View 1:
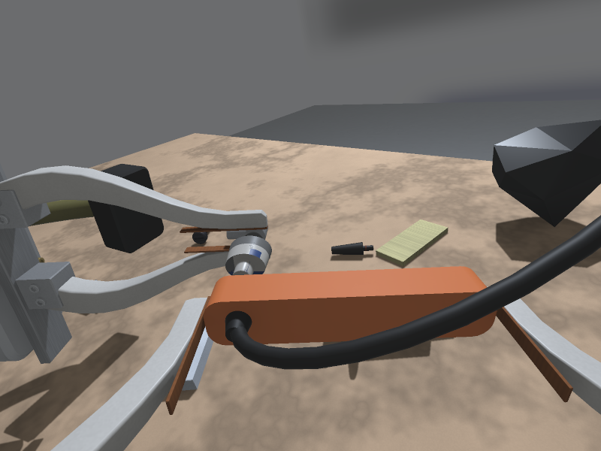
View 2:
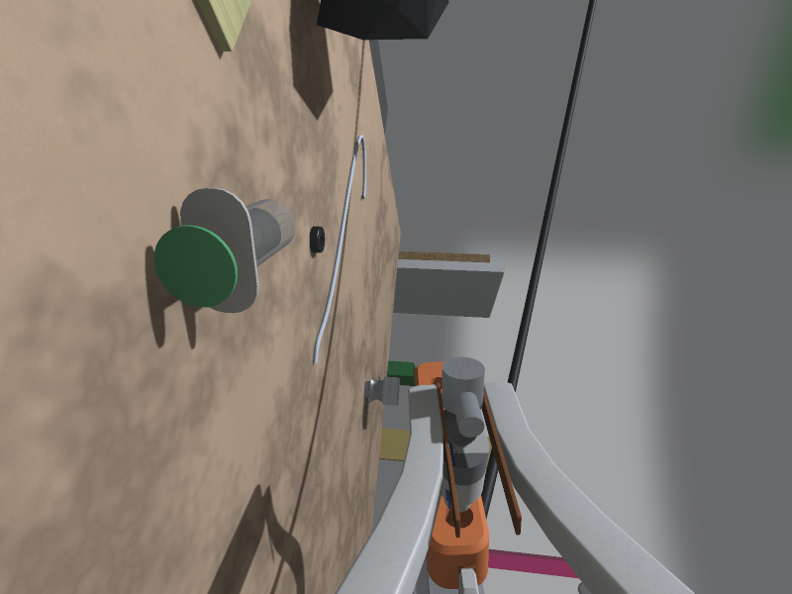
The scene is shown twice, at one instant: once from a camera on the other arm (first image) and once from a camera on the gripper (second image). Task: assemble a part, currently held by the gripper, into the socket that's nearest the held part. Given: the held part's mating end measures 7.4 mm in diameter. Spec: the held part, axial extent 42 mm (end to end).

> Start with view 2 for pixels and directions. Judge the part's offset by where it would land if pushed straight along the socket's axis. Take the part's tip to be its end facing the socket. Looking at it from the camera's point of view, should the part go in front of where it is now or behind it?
behind
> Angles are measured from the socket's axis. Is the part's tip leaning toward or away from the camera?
It's leaning toward the camera.
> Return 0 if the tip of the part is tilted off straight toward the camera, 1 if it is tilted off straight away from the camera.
0
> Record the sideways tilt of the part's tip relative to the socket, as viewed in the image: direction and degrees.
Left, 2°
